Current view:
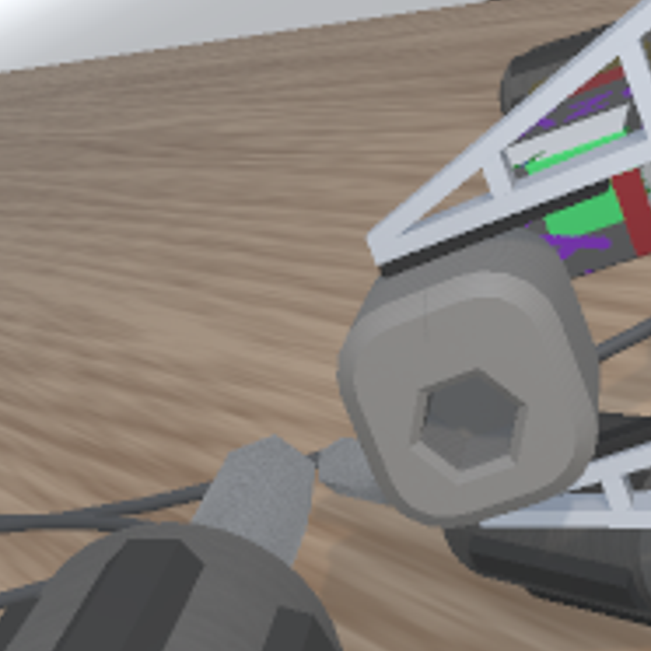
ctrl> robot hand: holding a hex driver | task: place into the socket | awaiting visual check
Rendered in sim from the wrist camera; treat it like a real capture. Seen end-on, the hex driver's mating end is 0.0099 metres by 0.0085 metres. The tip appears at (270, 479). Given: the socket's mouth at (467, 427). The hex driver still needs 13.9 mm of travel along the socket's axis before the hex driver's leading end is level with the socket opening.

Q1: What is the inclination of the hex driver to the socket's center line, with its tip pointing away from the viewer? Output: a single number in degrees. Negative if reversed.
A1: 1
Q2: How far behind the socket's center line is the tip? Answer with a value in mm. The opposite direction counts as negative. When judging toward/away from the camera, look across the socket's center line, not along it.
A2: 7.1
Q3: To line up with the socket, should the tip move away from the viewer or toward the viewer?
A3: Toward
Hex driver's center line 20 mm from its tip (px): (237, 552)
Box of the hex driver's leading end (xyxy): [231, 440, 309, 518]
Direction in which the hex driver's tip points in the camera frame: [0.28, -0.39, 0.88]
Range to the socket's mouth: 19.2 cm
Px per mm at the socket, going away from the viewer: 9.5
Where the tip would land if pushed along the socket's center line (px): (293, 435)
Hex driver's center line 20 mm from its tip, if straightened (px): (232, 554)
